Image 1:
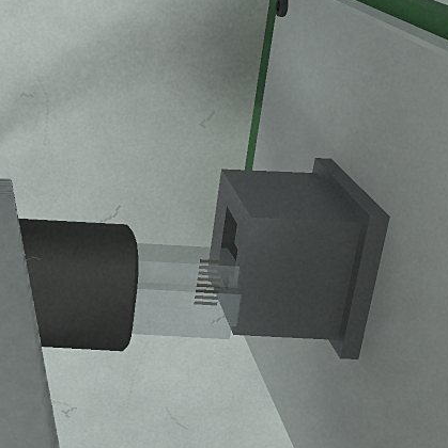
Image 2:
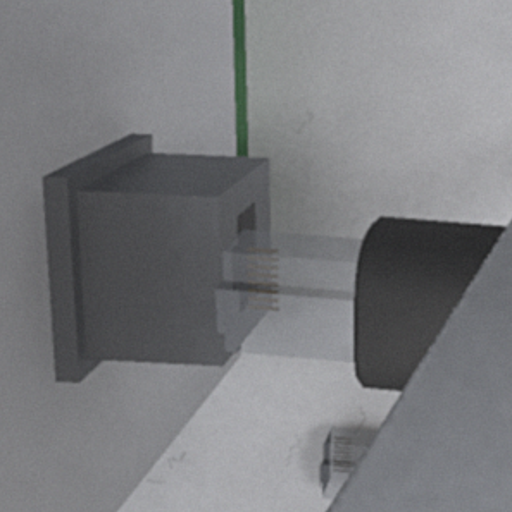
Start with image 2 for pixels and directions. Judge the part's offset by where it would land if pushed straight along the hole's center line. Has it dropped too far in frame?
Yes
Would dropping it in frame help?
No
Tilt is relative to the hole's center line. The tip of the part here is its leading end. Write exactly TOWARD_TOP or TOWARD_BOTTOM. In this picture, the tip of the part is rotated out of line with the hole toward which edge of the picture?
TOWARD_TOP
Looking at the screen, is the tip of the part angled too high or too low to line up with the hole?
Too high
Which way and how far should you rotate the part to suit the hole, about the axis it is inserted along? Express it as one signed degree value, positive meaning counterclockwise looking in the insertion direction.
-4°
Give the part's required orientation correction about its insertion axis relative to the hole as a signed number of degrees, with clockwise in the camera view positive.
4°
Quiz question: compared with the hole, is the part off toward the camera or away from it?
Toward it
